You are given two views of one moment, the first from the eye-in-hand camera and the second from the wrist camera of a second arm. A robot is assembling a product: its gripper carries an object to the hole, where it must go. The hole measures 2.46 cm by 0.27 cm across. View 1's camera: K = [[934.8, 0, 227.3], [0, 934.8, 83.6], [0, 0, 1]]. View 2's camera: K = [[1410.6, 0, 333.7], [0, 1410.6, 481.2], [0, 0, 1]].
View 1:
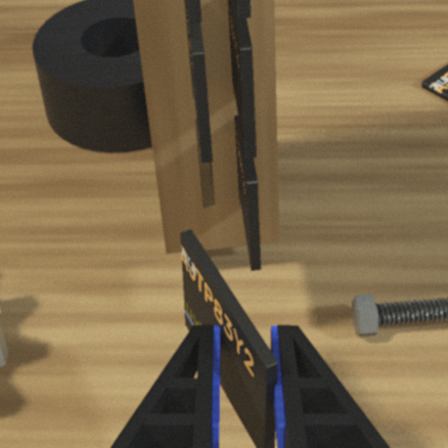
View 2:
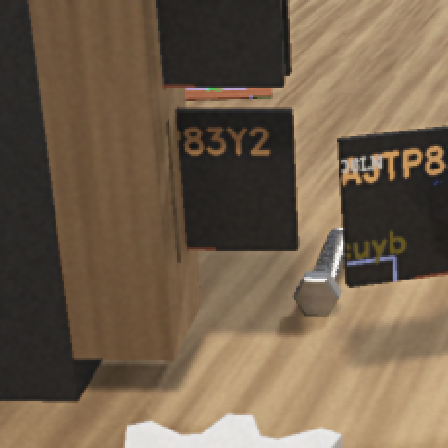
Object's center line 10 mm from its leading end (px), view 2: [402, 207]
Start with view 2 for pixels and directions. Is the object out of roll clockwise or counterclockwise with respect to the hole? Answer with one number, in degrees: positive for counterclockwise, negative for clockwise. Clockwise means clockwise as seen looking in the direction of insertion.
-3
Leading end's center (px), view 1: [187, 277]
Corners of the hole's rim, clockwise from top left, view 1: [194, 119], [208, 118], [215, 206], [202, 208]
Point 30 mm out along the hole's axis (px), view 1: [218, 276]
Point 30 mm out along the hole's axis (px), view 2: [355, 196]
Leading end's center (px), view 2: [342, 214]
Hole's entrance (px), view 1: [205, 164]
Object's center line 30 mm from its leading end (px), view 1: [265, 404]
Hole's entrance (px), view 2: [173, 195]
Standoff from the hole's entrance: 2.84 cm
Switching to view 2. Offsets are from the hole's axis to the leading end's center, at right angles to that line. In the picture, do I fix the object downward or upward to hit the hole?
Fix it upward in the picture.
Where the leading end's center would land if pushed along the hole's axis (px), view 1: [179, 172]
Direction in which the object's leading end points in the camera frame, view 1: [-0.44, -0.51, 0.74]
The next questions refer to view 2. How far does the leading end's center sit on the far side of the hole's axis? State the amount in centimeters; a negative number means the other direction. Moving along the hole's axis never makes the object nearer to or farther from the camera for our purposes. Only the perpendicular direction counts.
-0.48
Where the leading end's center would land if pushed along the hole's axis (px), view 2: [167, 213]
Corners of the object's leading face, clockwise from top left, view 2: [336, 138], [340, 141], [348, 288], [344, 284]
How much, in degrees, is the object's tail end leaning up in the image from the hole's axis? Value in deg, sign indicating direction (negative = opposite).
7
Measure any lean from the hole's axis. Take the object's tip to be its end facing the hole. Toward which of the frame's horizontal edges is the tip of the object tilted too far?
Toward the bottom edge
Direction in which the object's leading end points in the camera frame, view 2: [-0.96, 0.16, -0.21]
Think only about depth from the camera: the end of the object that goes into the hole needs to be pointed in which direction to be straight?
Away from the camera
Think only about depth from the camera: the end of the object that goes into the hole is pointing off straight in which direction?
Toward the camera
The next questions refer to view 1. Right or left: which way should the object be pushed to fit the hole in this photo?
It should be pushed to the right.
